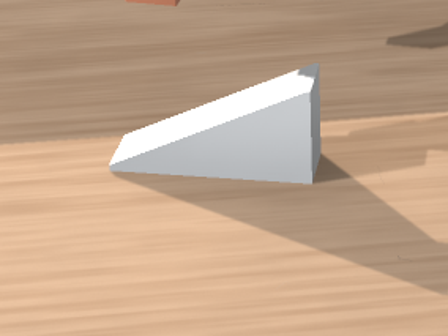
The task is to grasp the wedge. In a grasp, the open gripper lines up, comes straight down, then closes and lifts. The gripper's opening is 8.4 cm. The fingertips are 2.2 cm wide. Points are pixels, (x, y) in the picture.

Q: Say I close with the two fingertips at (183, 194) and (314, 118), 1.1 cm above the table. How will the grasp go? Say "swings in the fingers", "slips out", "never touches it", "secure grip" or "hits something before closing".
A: secure grip
